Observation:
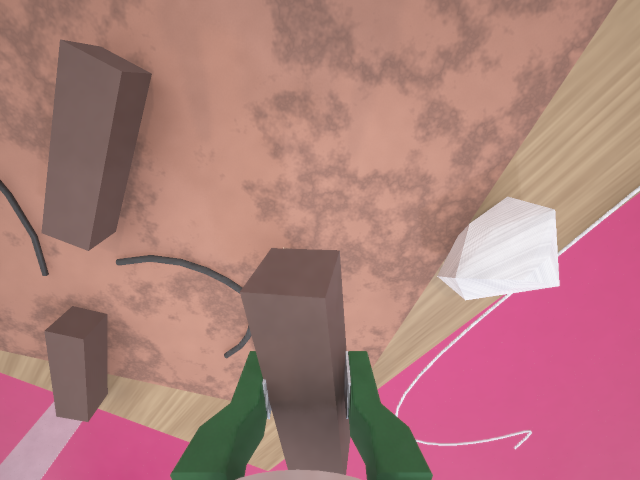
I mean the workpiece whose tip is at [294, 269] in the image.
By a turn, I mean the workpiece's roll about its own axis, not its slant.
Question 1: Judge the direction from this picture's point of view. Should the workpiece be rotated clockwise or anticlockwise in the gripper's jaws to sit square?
Anticlockwise

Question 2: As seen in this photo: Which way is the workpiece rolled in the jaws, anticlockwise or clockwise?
Clockwise

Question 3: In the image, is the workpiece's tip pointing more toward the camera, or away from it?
Toward
